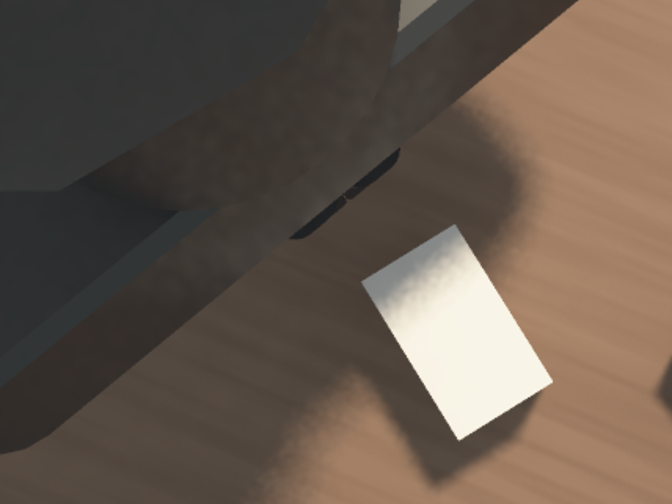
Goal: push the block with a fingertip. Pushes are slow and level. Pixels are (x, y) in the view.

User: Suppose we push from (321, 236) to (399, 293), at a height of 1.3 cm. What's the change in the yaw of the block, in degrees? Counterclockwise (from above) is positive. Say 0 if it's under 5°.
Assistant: 0
